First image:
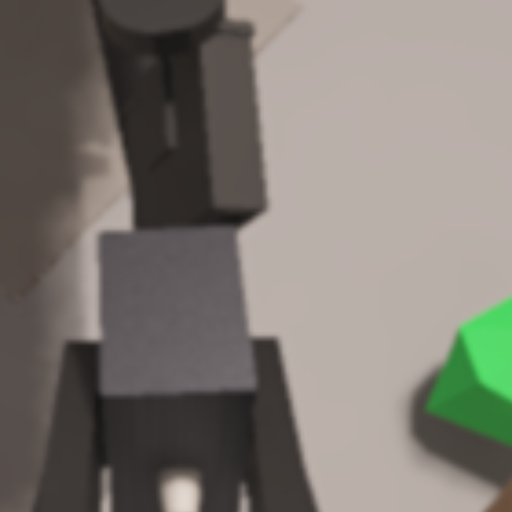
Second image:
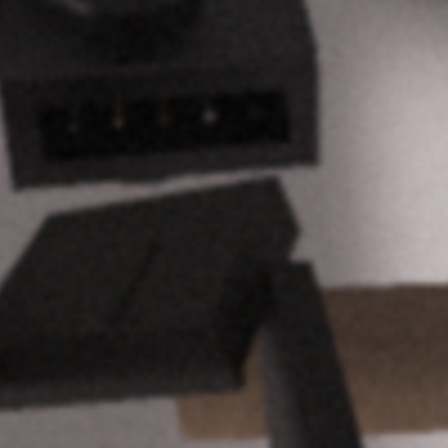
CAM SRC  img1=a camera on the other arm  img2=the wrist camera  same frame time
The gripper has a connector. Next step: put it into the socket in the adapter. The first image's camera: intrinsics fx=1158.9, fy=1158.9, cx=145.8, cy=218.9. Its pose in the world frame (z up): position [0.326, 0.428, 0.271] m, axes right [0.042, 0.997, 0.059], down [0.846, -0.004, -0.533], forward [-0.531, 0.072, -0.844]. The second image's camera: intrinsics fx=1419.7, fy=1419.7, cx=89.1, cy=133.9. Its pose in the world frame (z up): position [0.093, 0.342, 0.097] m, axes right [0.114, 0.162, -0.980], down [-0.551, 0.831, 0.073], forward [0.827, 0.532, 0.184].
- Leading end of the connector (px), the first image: (197, 243)
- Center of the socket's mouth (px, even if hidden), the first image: (166, 319)
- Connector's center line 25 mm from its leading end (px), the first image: (185, 92)
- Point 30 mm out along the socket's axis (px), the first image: (155, 165)
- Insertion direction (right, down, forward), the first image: [0.05, 0.78, -0.63]
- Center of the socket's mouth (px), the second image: (164, 126)
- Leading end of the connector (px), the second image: (171, 220)
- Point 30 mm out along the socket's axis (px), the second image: (176, 266)
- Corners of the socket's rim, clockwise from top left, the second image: (35, 108), (290, 86), (291, 142), (43, 163)
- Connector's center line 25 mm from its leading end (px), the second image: (100, 347)
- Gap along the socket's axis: 13.6 mm
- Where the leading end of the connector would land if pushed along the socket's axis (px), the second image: (166, 160)
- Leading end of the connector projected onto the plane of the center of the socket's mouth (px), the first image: (204, 317)

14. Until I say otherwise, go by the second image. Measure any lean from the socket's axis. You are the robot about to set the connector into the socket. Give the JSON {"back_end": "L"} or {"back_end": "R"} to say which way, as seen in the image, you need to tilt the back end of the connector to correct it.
{"back_end": "R"}

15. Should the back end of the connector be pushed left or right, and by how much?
Right, 21.1°

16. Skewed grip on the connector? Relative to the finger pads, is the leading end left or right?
Right

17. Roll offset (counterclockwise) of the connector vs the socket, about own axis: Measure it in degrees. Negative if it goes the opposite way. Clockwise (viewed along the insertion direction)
19.2

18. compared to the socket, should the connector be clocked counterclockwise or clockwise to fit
clockwise

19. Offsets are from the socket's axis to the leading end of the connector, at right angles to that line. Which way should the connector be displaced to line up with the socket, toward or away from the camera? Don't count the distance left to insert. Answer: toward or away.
toward

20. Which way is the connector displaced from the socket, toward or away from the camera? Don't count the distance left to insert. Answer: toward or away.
away

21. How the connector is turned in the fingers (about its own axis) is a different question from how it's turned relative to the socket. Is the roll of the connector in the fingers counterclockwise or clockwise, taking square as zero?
Counterclockwise

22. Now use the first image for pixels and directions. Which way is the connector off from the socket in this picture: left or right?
right
